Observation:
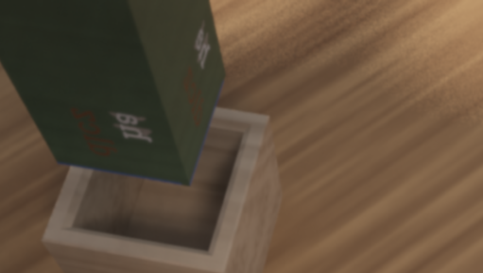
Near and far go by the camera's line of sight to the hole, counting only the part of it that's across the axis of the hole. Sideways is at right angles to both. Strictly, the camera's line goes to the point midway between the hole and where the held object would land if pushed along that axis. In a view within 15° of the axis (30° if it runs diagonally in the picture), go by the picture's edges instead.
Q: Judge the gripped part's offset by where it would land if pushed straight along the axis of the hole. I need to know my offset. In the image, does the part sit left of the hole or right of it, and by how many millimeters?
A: Right of it, 1 mm
